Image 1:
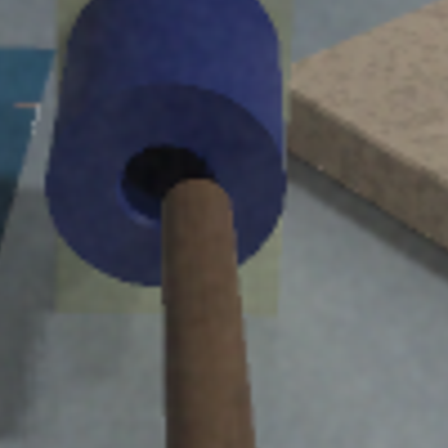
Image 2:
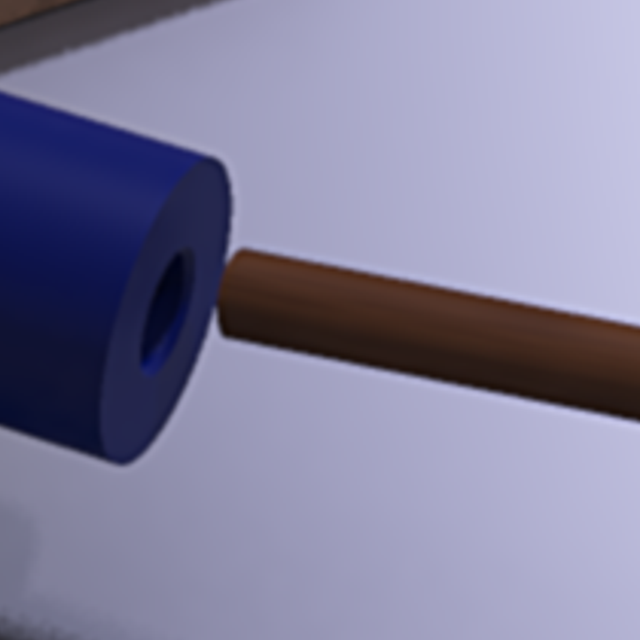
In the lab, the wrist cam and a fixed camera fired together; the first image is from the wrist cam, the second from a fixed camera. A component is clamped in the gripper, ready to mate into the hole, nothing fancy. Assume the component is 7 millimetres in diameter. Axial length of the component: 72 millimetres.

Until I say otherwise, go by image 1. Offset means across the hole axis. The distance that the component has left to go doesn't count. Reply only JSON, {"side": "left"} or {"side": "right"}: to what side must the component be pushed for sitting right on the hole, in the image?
{"side": "left"}
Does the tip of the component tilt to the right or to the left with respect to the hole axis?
left
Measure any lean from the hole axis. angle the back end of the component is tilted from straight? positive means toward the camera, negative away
+8°
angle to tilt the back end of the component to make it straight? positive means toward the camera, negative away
-8°
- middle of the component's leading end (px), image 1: [196, 211]
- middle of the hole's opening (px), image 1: [166, 187]
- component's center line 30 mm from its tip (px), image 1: [206, 378]
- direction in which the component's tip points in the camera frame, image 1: [-0.11, -0.23, 0.97]
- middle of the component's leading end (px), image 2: [235, 293]
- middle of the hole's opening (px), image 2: [168, 311]
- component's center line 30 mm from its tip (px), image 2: [614, 369]
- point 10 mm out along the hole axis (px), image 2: [292, 351]
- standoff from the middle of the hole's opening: 4 mm
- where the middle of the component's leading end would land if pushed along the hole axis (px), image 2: [184, 277]
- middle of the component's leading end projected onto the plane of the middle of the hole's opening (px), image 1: [197, 187]
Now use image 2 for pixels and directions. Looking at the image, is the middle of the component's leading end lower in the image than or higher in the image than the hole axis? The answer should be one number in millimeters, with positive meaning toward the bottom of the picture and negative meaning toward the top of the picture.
-3
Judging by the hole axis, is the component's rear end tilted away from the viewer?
no
